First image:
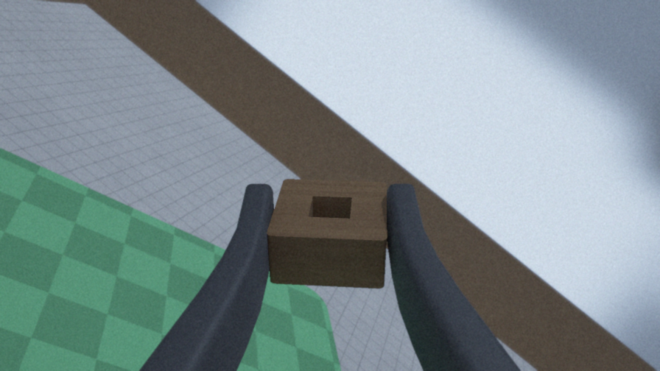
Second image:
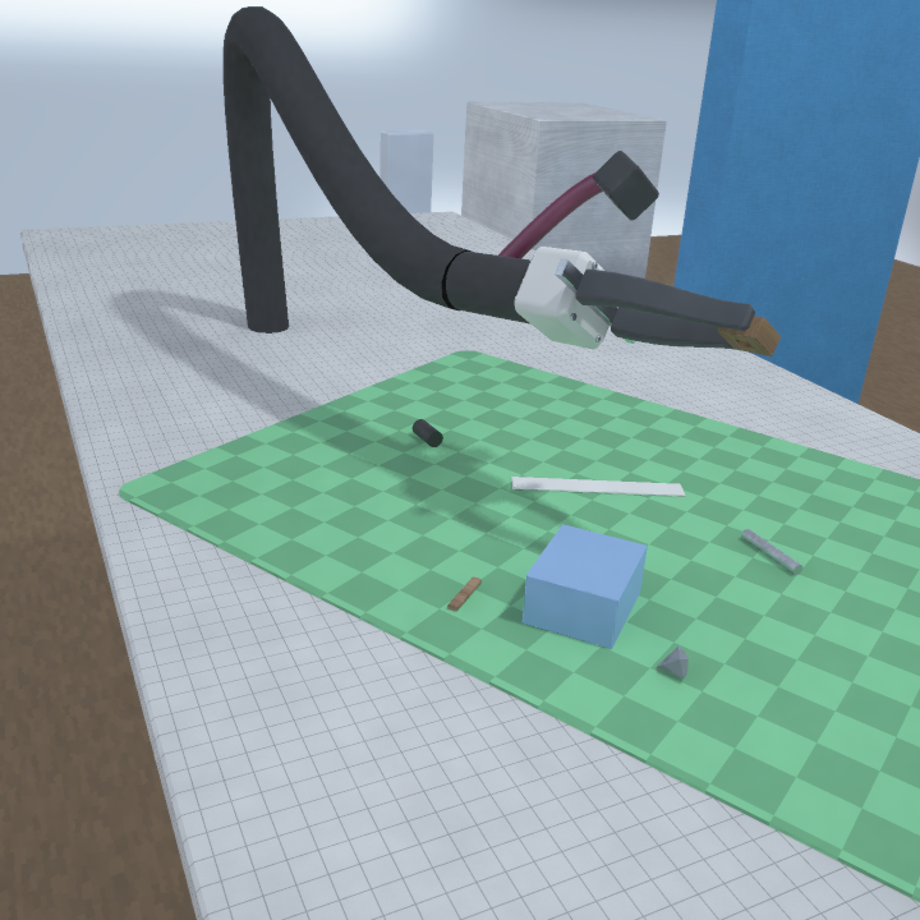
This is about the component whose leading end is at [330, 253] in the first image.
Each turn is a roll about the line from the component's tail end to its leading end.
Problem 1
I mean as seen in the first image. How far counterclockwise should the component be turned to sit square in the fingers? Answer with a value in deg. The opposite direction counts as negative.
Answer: 5

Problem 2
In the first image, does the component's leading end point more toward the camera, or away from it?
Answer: Away
